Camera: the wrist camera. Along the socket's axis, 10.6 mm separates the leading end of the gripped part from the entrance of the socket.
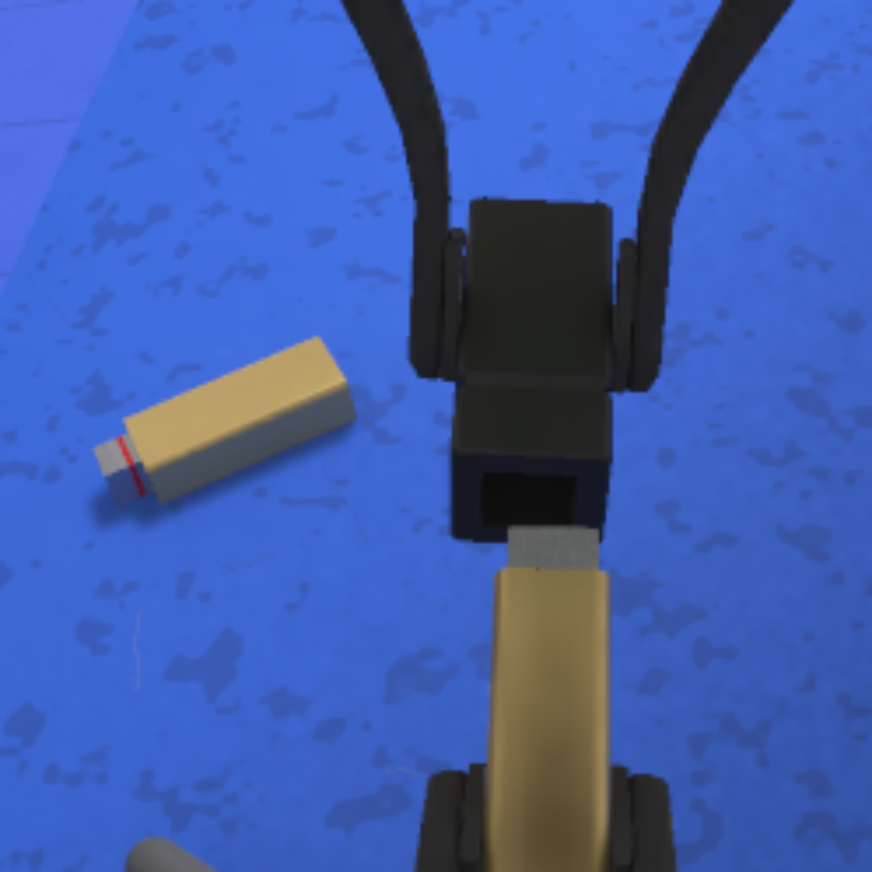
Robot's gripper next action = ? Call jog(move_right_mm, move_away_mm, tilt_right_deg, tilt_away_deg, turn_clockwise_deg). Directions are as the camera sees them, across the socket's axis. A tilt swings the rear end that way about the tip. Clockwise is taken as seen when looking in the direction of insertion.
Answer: jog(-2.4, 7.1, -1, 0, 2)
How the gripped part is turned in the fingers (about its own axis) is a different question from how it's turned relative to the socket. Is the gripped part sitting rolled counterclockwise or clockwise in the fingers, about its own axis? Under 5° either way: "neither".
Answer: neither
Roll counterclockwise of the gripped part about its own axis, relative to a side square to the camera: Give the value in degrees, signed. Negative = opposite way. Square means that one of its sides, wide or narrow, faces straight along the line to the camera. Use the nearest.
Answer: 0
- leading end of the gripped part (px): (552, 551)
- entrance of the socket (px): (528, 501)
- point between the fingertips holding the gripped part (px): (547, 793)
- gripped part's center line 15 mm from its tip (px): (549, 695)
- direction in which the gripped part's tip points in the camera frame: [0.03, -0.81, 0.59]
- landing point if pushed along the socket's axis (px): (555, 458)
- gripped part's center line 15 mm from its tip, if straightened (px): (548, 695)
